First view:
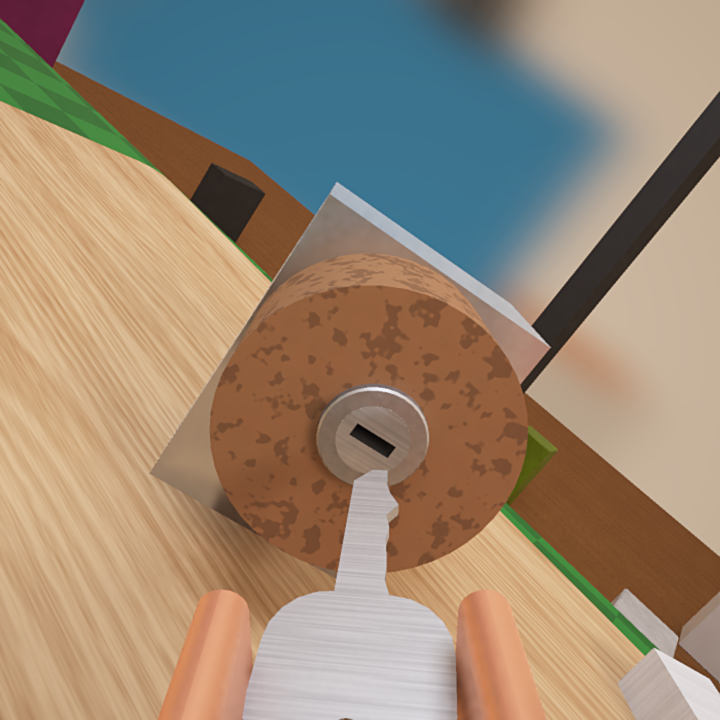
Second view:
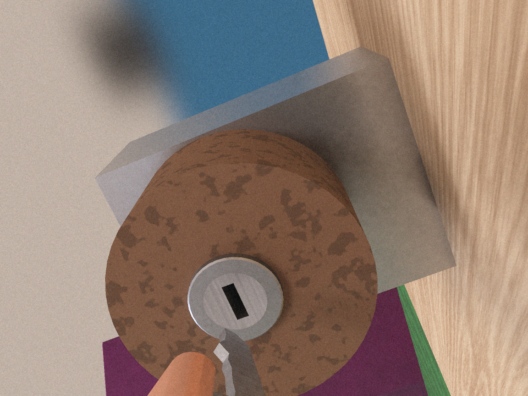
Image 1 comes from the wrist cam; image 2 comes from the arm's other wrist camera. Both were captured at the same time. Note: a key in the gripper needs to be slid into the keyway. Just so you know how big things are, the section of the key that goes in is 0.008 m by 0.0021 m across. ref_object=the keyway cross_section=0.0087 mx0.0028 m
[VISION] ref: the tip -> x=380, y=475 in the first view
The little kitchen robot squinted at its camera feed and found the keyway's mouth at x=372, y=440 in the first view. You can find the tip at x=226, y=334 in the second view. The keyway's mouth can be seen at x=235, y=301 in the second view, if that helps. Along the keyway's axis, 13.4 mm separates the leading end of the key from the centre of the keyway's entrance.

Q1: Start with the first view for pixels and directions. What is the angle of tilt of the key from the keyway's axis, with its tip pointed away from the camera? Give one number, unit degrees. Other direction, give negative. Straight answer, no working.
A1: -10
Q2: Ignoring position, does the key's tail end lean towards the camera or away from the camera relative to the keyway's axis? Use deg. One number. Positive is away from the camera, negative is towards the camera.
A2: 10
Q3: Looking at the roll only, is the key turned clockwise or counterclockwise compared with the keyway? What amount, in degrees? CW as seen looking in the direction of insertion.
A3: 34° counterclockwise
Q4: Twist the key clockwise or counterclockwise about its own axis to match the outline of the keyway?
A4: Clockwise
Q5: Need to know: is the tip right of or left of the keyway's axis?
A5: Right
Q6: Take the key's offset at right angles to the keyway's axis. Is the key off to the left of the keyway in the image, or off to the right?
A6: It's off to the right.
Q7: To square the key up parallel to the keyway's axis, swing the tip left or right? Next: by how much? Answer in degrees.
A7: 7° left
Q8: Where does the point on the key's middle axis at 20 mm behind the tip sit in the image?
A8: x=368, y=567
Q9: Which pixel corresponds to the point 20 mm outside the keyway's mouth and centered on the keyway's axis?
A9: x=375, y=497
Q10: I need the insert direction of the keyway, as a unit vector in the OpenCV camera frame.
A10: [0.00, -0.33, 0.94]
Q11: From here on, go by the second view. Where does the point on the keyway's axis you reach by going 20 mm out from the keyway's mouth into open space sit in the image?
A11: x=230, y=356
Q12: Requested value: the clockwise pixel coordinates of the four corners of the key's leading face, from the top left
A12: x=224, y=327, x=234, y=332, x=229, y=341, x=218, y=336
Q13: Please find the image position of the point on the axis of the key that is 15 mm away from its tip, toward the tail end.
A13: x=238, y=376
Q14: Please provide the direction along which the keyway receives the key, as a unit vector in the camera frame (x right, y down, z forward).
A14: [0.00, -0.33, 0.94]
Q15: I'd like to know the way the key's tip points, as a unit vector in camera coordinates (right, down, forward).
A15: [-0.19, -0.24, 0.95]
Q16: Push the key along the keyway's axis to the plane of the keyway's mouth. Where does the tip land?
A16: x=230, y=300
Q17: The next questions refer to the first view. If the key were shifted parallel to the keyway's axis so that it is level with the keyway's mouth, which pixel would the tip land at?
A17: x=378, y=439
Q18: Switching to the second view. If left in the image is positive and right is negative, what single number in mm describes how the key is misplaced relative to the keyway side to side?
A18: +1.0 mm
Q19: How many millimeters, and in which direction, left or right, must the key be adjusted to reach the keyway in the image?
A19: 1.0 mm, right
